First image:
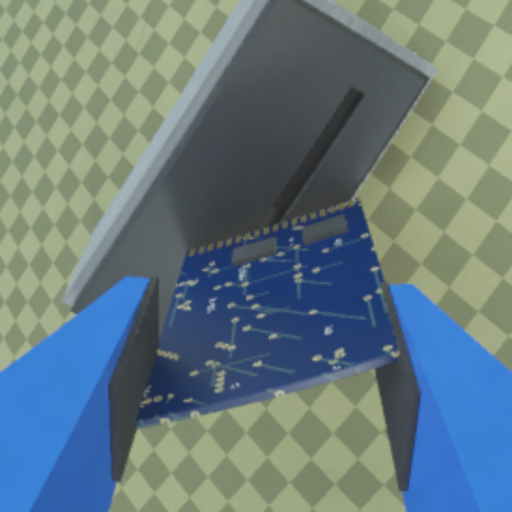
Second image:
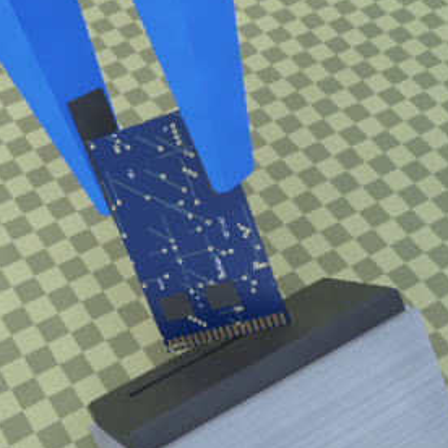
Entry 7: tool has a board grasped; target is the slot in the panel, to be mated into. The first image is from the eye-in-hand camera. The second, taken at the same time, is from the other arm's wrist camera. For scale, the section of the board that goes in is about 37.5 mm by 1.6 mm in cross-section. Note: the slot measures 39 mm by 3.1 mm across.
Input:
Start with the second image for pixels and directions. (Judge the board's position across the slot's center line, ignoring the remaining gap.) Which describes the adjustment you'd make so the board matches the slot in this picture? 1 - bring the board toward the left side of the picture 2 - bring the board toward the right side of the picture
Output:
1
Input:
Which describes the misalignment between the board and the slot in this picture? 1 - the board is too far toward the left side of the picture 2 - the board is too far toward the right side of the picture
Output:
2
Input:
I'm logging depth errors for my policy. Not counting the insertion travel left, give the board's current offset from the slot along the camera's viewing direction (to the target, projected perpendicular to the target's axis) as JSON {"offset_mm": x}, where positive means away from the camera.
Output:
{"offset_mm": 5}
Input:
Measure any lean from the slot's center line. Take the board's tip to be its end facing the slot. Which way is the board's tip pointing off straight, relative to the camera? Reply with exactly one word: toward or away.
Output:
away
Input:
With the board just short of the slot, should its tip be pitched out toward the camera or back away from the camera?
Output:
Out toward the camera
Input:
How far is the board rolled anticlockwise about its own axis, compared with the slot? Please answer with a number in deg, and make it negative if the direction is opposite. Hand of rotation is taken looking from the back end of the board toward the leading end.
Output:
-39
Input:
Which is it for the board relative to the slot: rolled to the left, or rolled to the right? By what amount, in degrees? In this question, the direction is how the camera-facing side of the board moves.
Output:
39 degrees left
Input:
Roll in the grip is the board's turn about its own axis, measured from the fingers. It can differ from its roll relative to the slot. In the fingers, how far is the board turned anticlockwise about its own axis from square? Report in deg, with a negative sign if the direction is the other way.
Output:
20
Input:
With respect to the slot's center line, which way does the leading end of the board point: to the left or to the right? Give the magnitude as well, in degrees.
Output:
1 degree left
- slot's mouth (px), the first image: [306, 170]
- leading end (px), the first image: [273, 228]
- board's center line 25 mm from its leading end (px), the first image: [272, 275]
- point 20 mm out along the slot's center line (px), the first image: [315, 203]
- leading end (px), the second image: [227, 337]
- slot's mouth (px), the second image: [189, 363]
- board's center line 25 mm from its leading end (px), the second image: [198, 259]
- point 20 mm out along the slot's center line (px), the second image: [162, 300]
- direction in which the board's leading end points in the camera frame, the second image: [0.36, 0.90, 0.26]
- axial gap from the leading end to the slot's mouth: 1 mm
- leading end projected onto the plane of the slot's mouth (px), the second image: [228, 340]
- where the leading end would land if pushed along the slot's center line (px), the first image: [273, 227]
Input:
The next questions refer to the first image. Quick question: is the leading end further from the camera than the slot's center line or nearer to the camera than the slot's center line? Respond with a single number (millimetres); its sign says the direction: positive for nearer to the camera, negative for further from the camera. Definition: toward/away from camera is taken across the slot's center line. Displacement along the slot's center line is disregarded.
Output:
-11
